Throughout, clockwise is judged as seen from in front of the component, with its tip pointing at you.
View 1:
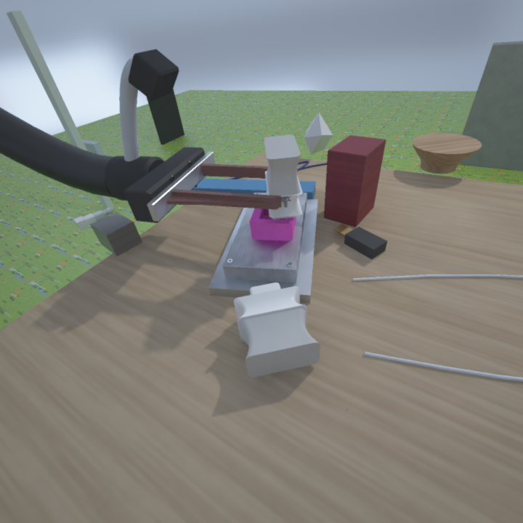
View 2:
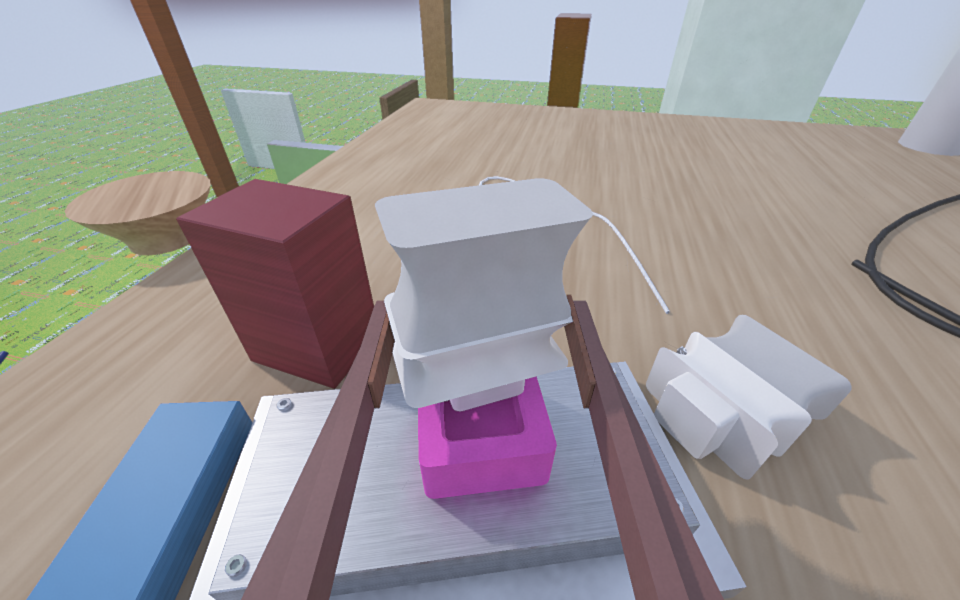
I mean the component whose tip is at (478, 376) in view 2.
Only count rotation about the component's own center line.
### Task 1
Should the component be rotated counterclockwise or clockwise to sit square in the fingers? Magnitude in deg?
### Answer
20 degrees counterclockwise
